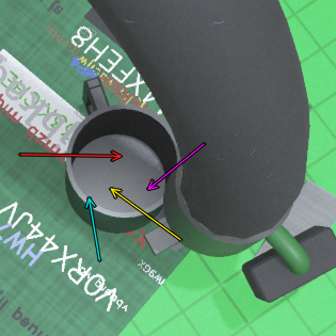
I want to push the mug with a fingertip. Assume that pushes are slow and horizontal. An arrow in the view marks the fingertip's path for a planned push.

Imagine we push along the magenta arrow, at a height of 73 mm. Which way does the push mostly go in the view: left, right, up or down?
left

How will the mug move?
It slides, and turns clockwise by about 35° (seen from above).
